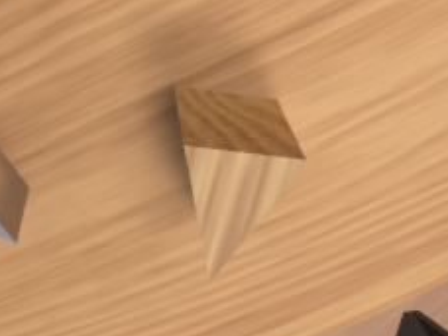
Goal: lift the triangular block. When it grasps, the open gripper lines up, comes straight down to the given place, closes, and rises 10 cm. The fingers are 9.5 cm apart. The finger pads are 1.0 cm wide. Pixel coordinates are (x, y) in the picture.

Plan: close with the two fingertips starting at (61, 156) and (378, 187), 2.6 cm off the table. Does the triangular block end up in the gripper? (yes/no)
yes
